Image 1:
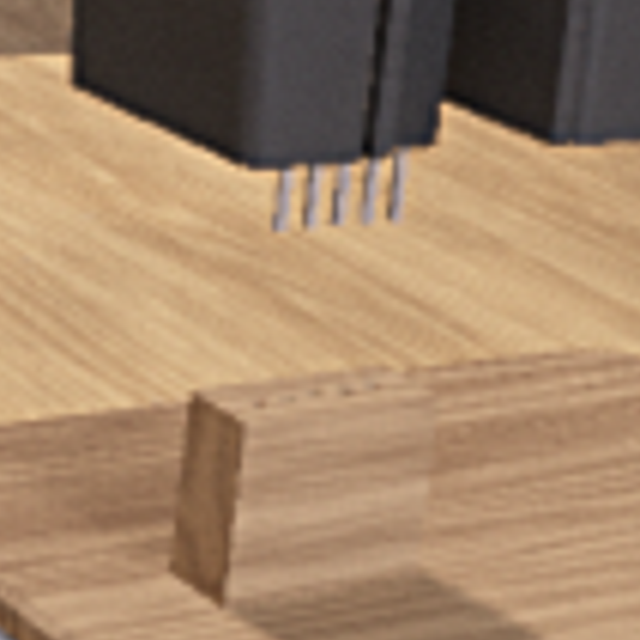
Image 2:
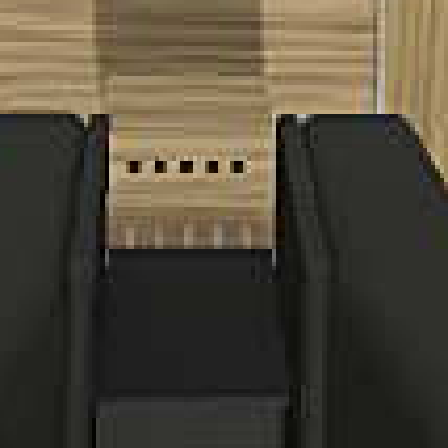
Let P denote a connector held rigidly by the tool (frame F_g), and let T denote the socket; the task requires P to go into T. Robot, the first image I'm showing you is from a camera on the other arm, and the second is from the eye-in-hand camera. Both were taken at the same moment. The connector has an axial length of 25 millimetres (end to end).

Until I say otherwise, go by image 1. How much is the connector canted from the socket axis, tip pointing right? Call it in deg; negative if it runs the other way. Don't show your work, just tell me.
0
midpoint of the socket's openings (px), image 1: (316, 392)
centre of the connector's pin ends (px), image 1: (337, 225)
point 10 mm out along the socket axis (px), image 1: (332, 255)
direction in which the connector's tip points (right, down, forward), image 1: [-0.11, 0.99, 0.11]
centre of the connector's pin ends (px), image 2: (188, 231)
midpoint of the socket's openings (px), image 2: (186, 167)
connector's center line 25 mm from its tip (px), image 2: (191, 425)
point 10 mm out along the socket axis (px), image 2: (187, 220)
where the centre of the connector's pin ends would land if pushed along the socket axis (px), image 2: (186, 165)
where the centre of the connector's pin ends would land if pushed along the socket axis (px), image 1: (317, 393)
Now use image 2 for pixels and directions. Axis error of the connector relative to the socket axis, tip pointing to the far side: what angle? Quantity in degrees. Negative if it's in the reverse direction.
-1
